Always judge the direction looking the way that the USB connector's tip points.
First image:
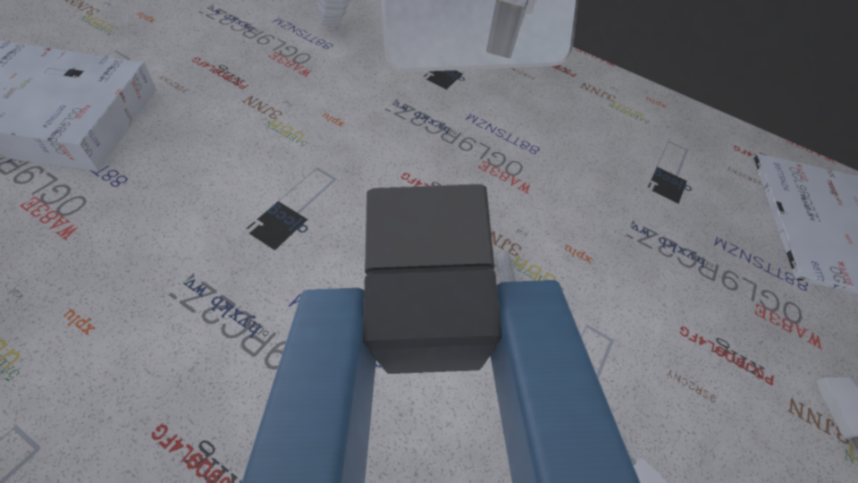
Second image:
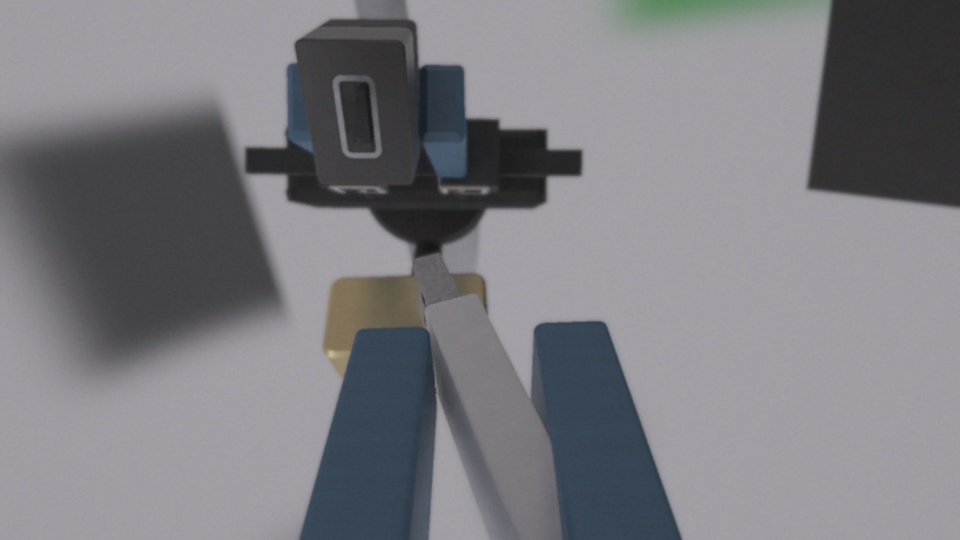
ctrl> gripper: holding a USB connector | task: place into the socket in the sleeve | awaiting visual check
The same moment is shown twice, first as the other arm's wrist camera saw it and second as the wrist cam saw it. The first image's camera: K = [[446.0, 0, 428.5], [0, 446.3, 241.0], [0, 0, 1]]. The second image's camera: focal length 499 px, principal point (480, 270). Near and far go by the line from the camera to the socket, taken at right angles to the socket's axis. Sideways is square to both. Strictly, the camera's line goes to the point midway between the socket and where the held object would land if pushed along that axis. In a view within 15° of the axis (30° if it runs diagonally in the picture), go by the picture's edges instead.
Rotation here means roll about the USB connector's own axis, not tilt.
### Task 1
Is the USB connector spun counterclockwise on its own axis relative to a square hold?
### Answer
no
